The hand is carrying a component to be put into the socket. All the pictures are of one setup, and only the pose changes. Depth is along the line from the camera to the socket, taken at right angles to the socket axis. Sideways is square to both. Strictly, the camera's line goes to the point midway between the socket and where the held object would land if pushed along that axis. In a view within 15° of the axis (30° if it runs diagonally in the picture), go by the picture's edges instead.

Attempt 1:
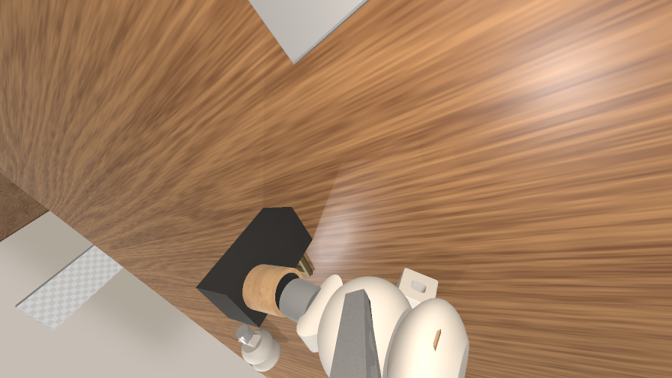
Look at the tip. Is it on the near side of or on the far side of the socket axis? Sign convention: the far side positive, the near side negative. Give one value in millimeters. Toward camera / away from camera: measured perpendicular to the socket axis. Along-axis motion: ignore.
-0.8

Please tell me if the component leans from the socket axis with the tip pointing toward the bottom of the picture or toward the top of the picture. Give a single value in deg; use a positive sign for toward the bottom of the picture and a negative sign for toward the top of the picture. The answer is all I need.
-10
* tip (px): [292, 296]
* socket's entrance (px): [289, 292]

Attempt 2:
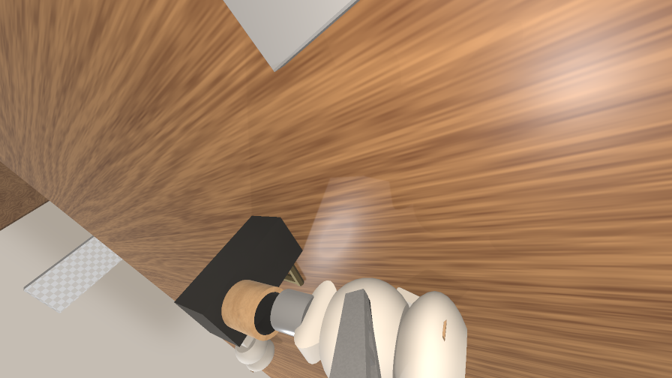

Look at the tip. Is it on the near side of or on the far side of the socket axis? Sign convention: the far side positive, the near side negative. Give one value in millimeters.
1.2
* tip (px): [282, 308]
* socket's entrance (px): [270, 313]

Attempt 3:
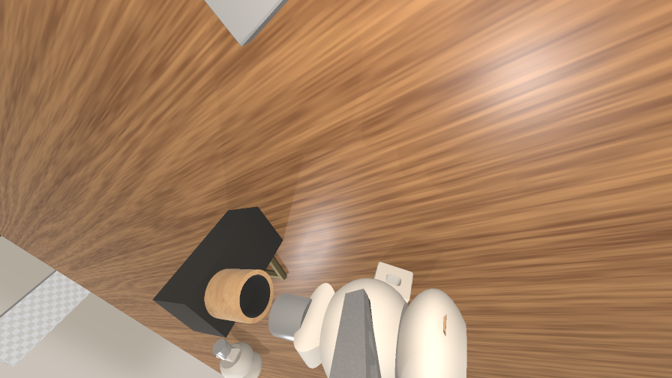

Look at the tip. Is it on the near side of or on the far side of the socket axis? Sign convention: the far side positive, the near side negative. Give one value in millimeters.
6.8

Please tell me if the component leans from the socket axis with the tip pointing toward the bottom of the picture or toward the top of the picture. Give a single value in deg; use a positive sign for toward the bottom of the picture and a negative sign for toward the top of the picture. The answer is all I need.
-5
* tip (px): [280, 313]
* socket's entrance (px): [255, 295]

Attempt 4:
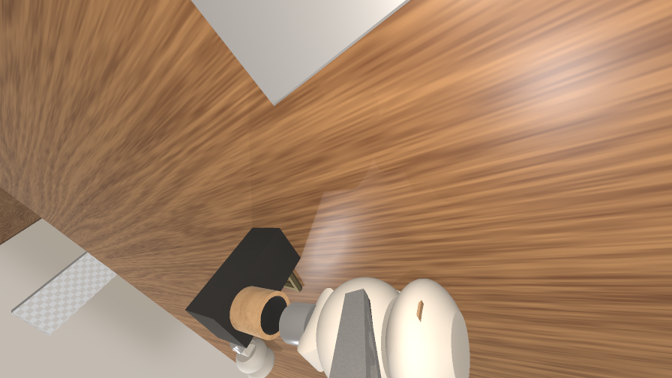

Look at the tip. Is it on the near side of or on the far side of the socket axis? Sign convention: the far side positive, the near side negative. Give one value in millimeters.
-1.2

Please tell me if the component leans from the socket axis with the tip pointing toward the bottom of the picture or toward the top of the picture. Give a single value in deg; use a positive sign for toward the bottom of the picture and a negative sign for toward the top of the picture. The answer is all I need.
4
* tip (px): [292, 322]
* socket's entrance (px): [274, 315]

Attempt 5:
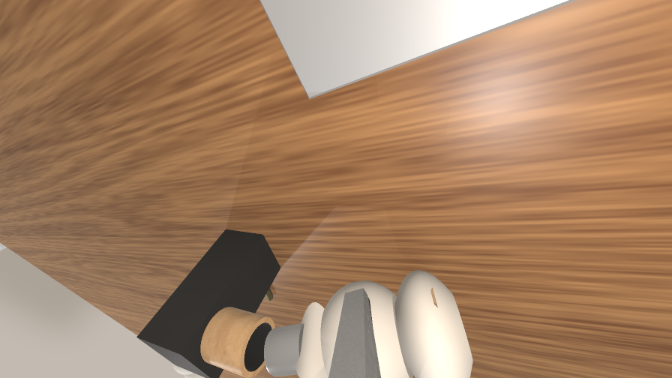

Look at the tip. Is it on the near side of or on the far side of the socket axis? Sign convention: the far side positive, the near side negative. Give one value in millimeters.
3.3

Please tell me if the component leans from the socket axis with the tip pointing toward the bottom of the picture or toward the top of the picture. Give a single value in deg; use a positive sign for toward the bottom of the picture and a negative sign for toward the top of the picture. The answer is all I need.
19
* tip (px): [274, 351]
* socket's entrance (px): [259, 346]

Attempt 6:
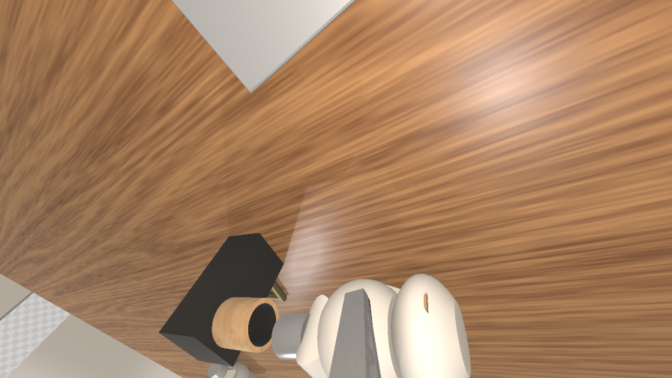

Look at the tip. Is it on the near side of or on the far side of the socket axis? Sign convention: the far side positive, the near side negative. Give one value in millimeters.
3.3

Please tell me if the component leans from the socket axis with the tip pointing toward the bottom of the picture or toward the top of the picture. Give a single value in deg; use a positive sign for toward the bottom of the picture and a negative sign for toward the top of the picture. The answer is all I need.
4
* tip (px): [284, 335]
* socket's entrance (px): [262, 324]

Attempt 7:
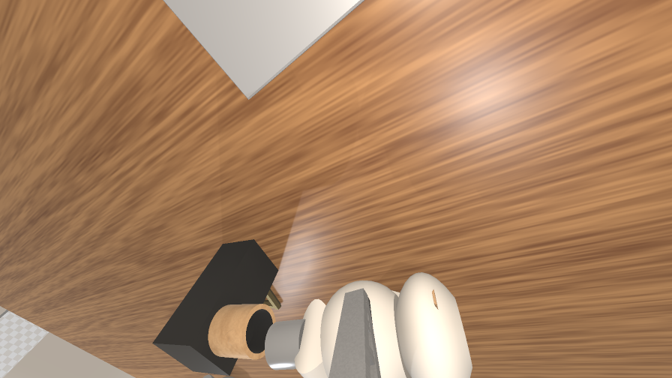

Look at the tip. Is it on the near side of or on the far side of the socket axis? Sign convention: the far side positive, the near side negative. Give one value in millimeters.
-2.7

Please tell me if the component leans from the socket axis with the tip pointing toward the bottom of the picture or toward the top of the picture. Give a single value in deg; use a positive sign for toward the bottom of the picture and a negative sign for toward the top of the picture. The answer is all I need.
6
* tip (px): [275, 345]
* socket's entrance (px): [260, 330]

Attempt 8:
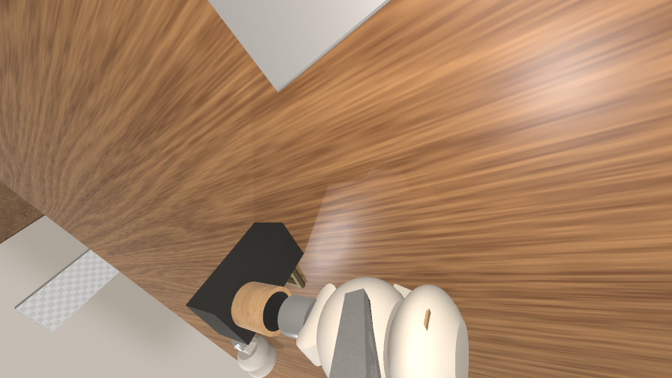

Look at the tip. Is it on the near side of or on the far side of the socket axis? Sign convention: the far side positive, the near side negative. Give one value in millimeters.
0.0

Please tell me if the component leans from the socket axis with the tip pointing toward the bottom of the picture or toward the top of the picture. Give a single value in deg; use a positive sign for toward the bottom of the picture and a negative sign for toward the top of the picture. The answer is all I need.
0
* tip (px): [290, 314]
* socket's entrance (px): [277, 311]
